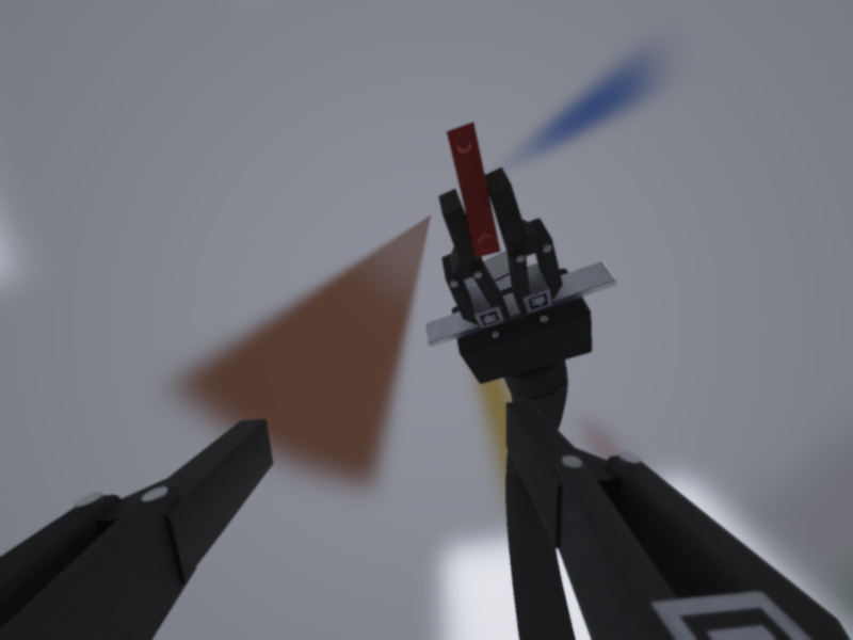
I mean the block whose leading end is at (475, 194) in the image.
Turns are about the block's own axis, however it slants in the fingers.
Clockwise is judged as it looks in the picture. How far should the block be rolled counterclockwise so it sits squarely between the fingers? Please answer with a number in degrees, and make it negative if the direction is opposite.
7
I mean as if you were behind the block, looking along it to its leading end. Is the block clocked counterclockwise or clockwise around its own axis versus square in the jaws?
Counterclockwise
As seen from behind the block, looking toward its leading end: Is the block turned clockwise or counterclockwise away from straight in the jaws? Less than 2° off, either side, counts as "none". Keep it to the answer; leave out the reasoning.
Counterclockwise
